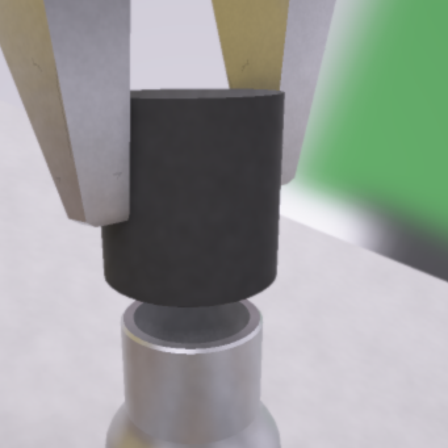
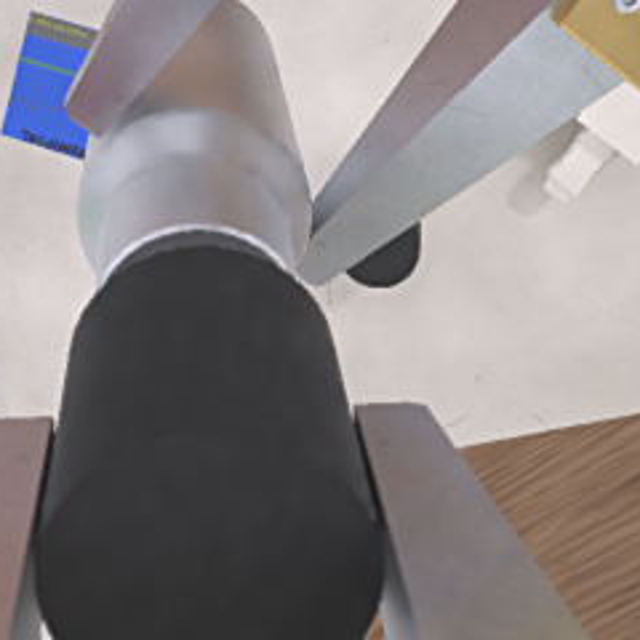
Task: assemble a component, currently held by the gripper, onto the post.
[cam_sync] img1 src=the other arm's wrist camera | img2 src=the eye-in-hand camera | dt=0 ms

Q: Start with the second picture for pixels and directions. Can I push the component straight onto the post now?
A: Yes. It's lined up and straight, so slide it straight on.
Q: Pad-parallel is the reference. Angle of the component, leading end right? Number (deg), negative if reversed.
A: 0
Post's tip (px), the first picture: (191, 314)
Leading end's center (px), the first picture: (190, 270)
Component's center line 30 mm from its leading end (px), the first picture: (188, 100)
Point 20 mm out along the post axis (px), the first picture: (190, 211)
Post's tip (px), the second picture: (197, 321)
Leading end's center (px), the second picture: (202, 363)
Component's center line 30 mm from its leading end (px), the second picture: (209, 569)
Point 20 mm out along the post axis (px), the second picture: (201, 429)
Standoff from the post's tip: 0.009 m
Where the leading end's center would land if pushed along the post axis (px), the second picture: (200, 319)
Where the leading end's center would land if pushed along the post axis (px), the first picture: (190, 315)
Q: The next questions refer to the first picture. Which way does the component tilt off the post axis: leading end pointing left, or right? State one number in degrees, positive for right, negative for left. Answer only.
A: 0
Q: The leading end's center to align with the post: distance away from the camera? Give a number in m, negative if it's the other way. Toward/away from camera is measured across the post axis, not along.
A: 0.000
